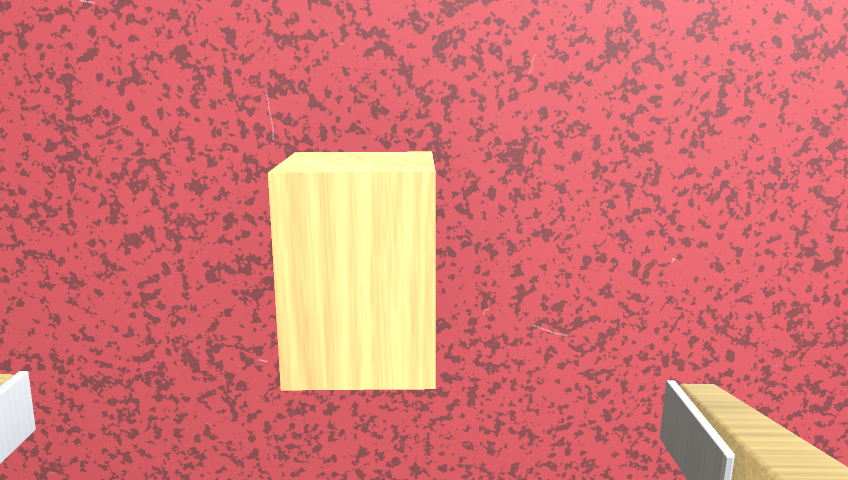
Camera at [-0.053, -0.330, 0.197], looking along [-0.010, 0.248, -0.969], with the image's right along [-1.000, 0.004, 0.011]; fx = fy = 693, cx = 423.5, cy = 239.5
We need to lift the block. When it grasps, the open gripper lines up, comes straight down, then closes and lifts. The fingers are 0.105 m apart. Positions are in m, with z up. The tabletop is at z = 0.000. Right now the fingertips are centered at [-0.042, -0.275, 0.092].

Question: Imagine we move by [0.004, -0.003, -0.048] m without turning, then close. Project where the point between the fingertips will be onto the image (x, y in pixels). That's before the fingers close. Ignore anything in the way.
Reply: [350, 296]

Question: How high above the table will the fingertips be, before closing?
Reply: 0.044 m

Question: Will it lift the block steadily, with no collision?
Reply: No

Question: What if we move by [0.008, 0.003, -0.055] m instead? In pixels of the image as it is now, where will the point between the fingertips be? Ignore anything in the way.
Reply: [337, 310]

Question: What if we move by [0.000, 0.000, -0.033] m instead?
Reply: [364, 330]

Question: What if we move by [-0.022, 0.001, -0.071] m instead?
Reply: [458, 280]

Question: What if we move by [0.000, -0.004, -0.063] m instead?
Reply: [372, 272]

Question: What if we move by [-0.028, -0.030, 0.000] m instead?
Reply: [525, 231]

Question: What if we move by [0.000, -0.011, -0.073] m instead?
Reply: [373, 236]
